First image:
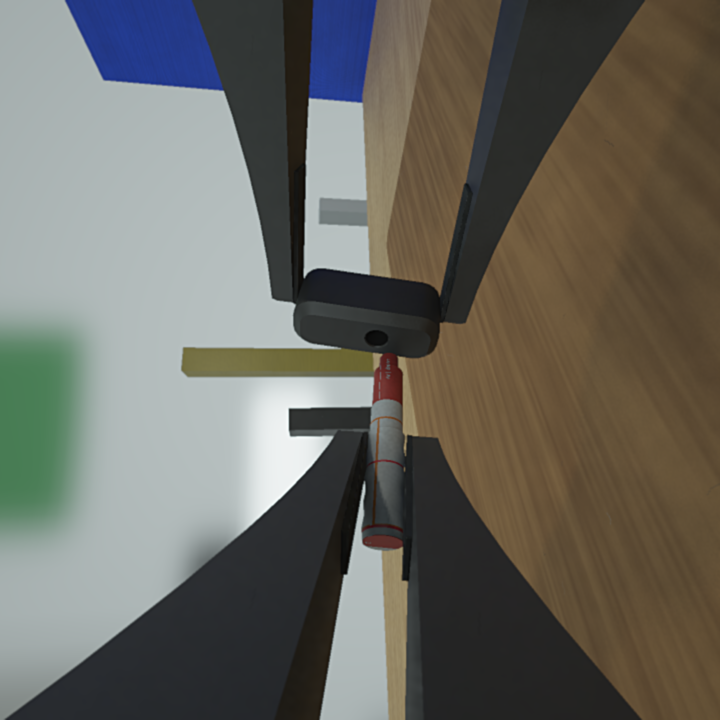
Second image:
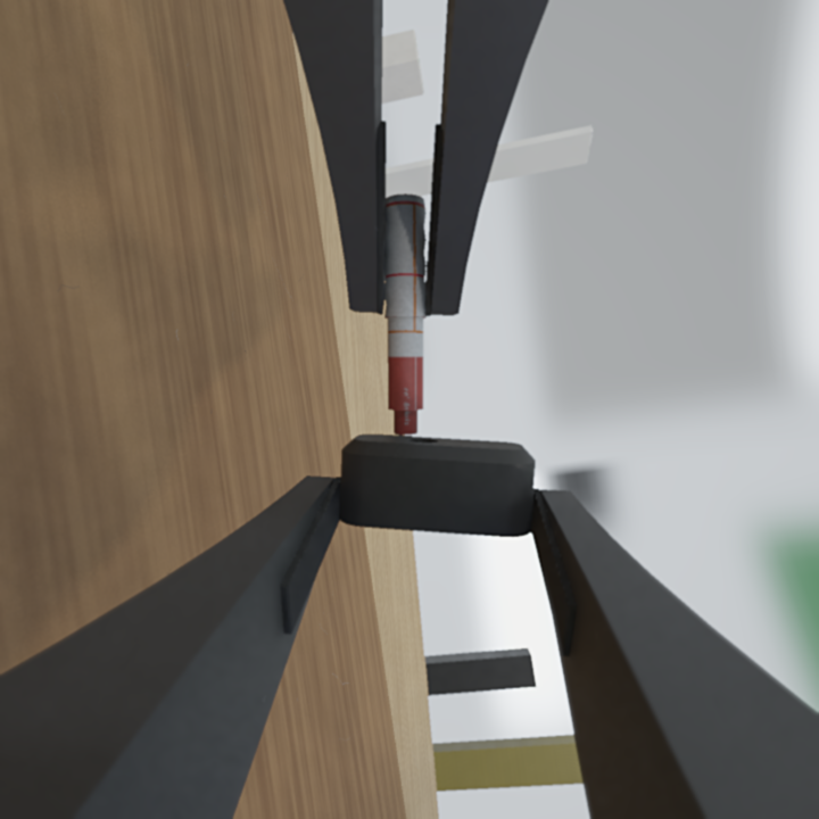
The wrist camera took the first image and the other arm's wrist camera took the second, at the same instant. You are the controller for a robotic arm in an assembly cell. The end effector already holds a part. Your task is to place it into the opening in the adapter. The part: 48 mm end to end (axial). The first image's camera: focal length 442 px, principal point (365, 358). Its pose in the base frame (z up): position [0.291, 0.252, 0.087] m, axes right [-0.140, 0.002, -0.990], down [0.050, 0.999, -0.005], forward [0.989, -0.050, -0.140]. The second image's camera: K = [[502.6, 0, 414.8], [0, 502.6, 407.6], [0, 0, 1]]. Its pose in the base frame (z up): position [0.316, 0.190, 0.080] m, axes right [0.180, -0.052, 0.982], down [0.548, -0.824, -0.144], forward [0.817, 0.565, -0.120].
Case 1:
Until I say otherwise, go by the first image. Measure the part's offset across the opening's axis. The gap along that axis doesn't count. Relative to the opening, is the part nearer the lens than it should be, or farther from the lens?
Farther
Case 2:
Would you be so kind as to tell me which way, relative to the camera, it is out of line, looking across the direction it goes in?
Away from the camera
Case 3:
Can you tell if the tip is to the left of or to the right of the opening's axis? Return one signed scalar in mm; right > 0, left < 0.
3.8
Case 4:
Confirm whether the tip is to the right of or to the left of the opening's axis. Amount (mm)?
3.8 mm right
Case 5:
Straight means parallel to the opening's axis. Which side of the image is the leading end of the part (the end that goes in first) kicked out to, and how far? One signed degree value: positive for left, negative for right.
3°
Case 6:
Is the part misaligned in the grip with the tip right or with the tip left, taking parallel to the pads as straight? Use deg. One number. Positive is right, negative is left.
-2
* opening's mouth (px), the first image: (376, 339)
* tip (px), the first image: (389, 359)
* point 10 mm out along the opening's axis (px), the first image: (372, 368)
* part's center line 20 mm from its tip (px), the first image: (386, 422)
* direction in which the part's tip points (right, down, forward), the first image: [0.06, -0.74, 0.67]
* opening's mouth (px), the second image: (422, 440)
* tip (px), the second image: (405, 433)
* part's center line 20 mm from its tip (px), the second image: (405, 338)
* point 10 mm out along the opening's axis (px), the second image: (424, 389)
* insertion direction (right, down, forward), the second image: [-0.05, 1.00, 0.08]
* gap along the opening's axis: 0.3 mm
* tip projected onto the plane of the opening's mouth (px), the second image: (405, 434)
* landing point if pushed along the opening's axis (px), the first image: (389, 358)
